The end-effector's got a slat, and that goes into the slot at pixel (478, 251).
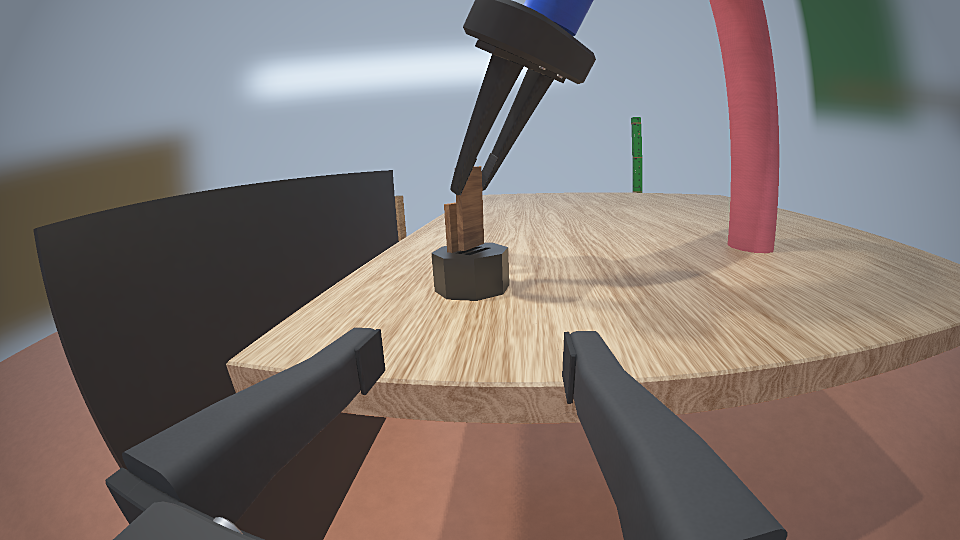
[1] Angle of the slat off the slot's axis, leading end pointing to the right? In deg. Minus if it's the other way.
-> -1
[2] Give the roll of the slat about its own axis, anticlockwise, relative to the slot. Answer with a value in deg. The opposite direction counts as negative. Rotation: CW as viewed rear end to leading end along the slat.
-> 4
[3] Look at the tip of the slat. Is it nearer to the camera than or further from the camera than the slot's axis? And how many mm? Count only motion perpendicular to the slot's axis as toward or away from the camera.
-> Can't tell exactly from this view: somewhere between 9.0 mm nearer and 9.0 mm further. I'd look again from closer, or from another side.
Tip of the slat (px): [471, 247]
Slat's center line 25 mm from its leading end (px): [470, 220]
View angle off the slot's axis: 77°
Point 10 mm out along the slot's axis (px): [477, 240]
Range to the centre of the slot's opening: 34.8 cm
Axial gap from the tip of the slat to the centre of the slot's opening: 2.8 mm
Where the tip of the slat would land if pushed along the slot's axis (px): [472, 249]
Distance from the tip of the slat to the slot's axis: 8.6 mm
